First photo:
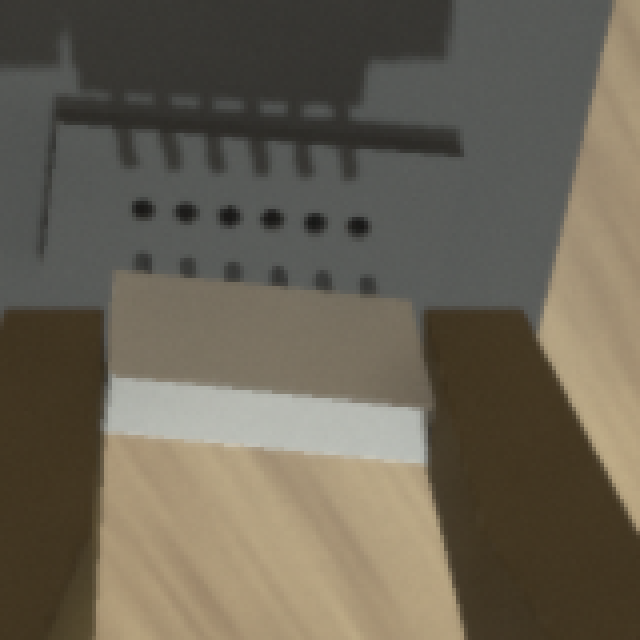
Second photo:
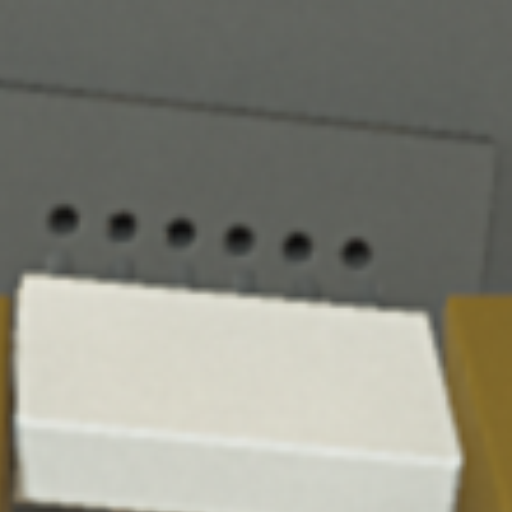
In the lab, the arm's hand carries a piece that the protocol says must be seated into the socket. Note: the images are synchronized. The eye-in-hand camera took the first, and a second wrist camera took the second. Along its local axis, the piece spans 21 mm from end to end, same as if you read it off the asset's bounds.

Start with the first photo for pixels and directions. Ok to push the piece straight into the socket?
Not yet. Swing the piece's rear end 11° away from the camera, pivoting on its leading end. Then push it straight in.

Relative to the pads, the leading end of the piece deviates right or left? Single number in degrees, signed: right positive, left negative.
0

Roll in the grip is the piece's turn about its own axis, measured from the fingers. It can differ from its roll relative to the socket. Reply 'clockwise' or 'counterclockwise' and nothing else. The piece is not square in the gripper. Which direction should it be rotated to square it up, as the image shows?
counterclockwise

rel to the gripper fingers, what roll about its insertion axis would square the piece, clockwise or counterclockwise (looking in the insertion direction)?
counterclockwise
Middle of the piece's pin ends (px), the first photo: (255, 271)
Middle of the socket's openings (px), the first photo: (250, 218)
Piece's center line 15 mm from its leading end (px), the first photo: (264, 372)
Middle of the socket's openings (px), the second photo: (210, 239)
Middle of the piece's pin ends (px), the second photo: (214, 275)
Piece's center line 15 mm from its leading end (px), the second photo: (228, 416)
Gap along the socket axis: 6.8 mm
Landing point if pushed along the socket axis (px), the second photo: (211, 241)
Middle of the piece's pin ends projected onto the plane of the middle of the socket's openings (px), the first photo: (250, 217)

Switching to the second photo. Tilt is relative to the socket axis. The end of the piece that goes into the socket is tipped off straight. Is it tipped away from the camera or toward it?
toward

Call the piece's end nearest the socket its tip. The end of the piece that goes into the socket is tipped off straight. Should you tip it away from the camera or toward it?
away
